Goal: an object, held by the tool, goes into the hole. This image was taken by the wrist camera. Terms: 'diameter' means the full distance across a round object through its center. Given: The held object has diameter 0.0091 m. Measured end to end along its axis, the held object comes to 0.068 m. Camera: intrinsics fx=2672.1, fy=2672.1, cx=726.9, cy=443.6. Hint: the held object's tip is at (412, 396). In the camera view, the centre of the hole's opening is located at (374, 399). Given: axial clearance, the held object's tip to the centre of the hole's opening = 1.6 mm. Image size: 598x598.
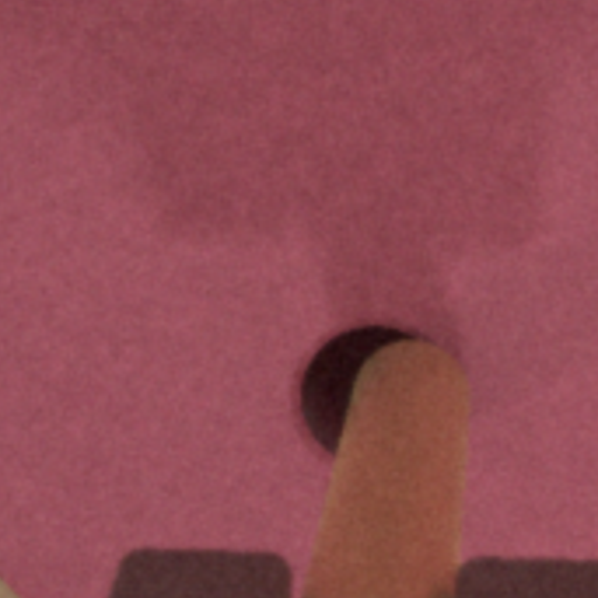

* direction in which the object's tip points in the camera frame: [-0.08, -0.24, 0.97]
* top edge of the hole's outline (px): (371, 327)
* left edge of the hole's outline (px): (299, 401)

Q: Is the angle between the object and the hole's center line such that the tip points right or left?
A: right

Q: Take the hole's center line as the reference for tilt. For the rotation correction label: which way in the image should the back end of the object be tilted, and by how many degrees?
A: Right, 3°

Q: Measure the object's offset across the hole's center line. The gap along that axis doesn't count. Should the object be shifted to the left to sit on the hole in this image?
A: Yes

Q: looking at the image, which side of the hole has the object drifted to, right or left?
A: right

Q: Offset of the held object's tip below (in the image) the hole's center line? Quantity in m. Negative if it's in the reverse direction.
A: -0.0006
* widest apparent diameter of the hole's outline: 148 px
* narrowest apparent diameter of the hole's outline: 142 px

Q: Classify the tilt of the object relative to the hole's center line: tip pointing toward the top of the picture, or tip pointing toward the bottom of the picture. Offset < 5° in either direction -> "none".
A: none
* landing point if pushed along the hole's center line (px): (412, 391)
